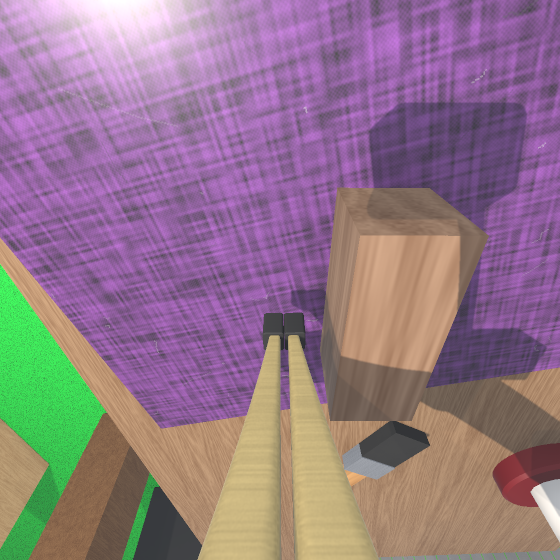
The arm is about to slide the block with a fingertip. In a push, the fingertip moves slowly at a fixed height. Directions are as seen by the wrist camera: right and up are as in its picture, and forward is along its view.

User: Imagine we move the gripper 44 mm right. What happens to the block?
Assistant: It slides along with almost no turn.
